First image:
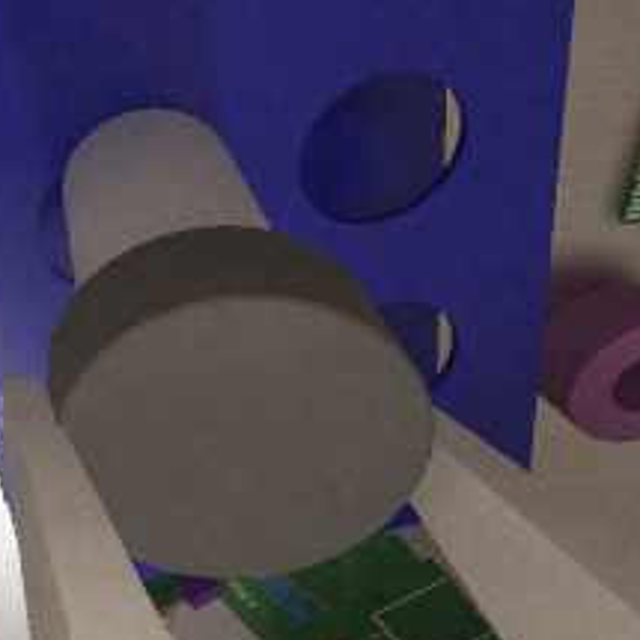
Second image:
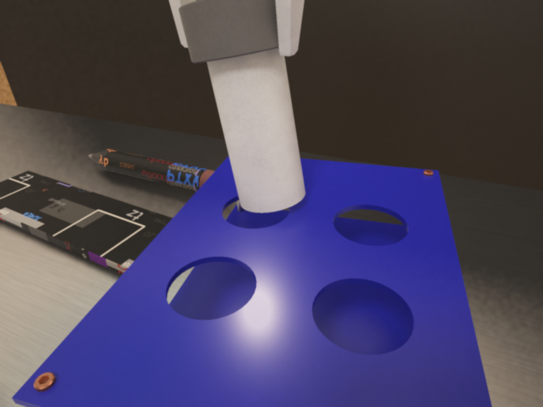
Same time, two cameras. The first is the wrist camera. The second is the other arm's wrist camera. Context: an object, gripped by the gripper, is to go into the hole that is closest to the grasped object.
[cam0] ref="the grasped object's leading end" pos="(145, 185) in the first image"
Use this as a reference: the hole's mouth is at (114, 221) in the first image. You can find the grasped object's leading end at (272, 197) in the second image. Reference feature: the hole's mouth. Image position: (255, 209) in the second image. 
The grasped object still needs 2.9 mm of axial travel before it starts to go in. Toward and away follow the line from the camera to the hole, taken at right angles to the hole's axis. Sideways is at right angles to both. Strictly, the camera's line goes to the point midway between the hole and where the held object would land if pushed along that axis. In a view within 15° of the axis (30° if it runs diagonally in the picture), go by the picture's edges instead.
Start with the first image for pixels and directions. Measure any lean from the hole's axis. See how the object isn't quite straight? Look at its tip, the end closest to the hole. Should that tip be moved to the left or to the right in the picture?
Left
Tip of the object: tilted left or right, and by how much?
Right by 8°
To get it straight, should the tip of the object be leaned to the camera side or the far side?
Lean it 7° to the camera side.
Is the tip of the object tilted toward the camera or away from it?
away
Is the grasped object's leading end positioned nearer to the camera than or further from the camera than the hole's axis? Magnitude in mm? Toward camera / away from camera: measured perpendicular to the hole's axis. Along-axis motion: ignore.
4.4 mm nearer
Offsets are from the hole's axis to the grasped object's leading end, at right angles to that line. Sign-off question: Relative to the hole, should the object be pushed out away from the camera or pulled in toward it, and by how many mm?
Out away from the camera, 4.4 mm
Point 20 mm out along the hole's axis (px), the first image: (146, 268)
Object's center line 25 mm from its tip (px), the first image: (164, 242)
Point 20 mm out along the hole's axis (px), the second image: (253, 169)
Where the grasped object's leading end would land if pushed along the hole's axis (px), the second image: (272, 202)
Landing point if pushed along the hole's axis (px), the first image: (140, 179)
